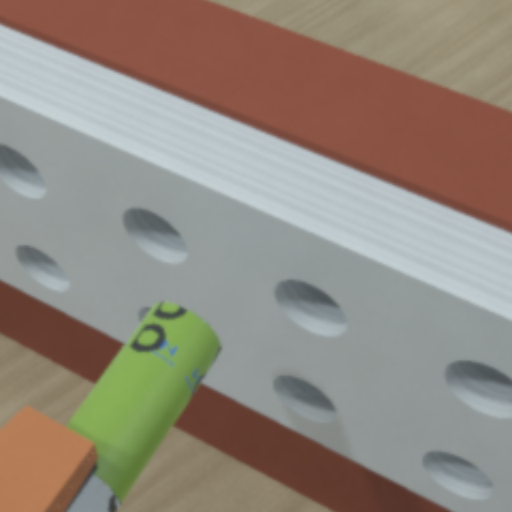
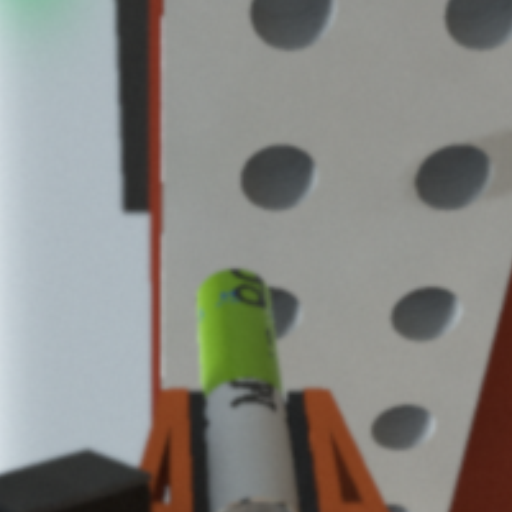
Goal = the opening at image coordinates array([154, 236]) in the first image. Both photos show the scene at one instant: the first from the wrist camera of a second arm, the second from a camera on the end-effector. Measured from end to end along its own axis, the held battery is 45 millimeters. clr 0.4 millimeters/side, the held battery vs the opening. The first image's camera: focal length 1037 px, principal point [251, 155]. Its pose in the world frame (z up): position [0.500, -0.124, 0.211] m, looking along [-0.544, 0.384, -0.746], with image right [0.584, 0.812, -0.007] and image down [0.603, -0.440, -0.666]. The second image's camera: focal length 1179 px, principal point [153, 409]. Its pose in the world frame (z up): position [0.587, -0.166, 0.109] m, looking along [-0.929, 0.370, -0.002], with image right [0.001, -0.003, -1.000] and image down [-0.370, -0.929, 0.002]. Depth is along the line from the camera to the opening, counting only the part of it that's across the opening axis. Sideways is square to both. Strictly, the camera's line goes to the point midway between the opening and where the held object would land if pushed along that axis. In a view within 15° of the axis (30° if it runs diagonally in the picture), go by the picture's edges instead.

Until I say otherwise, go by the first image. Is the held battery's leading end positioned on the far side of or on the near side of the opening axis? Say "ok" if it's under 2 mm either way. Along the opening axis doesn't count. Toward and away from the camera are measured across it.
Near side

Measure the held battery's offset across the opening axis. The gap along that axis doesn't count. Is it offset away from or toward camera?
Toward

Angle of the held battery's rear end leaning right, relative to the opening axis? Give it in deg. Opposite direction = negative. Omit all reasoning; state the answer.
0.6

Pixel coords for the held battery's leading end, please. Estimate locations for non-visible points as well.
[187, 327]

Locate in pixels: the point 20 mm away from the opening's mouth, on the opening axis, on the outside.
[73, 339]

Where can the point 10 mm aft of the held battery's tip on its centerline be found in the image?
[145, 389]

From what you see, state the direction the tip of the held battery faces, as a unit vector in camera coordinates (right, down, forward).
[0.49, -0.66, 0.57]

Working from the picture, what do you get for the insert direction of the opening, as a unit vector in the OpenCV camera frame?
[0.49, -0.65, 0.58]

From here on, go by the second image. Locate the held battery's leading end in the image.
[232, 296]

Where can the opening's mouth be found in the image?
[267, 315]

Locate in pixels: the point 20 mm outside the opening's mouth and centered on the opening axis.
[277, 400]

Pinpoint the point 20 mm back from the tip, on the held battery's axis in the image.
[242, 390]

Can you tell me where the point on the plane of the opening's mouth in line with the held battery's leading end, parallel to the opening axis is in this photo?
[227, 237]

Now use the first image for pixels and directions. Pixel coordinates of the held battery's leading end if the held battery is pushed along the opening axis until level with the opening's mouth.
[244, 248]

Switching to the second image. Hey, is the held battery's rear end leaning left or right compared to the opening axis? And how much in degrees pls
0.6° right
